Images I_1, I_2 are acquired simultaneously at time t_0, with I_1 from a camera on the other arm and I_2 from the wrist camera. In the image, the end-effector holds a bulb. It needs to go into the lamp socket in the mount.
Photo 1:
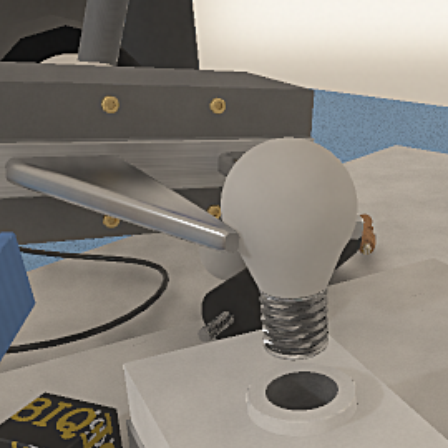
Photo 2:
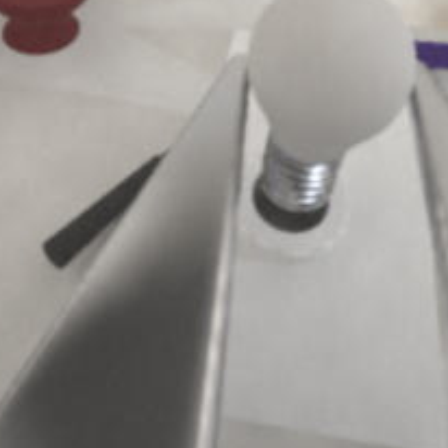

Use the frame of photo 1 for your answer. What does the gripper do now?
Shift the bulb 1.1 mm to the right and 3.3 mm toward the viewer. Then slide it straight in.
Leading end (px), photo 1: [295, 345]
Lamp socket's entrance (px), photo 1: [301, 390]
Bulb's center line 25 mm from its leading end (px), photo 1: [291, 252]
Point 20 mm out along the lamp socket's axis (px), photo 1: [299, 319]
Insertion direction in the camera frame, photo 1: [0.00, 0.92, 0.40]
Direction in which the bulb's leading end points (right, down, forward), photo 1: [0.00, 0.92, 0.40]
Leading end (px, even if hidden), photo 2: [296, 178]
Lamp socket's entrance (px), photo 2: [291, 196]
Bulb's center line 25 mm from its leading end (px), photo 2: [318, 101]
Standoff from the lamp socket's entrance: 11.3 mm
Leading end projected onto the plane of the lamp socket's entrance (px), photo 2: [287, 208]
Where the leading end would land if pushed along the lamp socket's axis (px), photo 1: [297, 383]

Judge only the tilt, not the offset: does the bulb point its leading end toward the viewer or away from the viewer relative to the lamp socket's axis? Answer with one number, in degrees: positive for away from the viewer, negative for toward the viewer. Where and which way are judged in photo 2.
0
